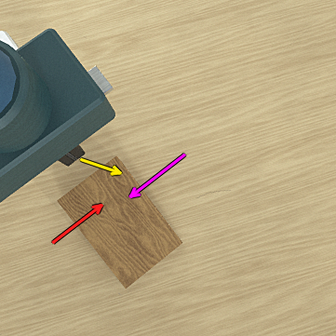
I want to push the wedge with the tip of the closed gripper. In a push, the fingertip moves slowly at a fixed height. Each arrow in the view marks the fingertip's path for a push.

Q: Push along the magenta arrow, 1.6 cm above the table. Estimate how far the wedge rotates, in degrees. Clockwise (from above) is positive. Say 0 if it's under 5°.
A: 0
